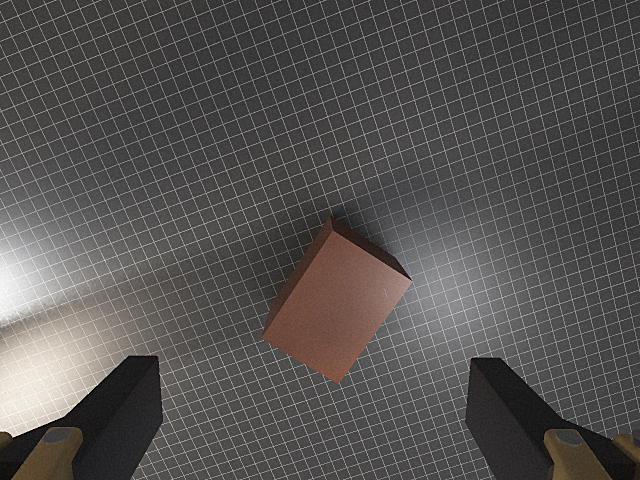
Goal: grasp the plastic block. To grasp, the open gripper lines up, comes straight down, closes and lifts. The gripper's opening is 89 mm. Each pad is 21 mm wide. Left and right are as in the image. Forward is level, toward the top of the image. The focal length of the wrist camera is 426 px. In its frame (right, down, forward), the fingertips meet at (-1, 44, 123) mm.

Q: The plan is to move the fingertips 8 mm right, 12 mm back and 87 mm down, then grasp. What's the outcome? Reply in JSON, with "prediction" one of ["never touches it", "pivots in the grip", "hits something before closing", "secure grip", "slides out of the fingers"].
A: {"prediction": "never touches it"}

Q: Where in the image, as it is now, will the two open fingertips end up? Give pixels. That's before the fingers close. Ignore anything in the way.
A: (242, 313) and (422, 315)

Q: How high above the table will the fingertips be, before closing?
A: 50 mm

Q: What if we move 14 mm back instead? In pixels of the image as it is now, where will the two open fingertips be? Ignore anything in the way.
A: (164, 432) and (464, 433)

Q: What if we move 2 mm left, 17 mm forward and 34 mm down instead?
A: (184, 294) and (432, 296)

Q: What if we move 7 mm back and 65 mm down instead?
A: (214, 323) and (416, 324)

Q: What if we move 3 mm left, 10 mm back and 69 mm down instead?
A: (211, 324) and (408, 325)

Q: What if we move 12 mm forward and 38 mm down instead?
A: (195, 303) and (434, 305)

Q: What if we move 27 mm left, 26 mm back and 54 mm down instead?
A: (146, 375) and (355, 376)

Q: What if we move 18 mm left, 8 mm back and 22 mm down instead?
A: (132, 374) and (391, 376)
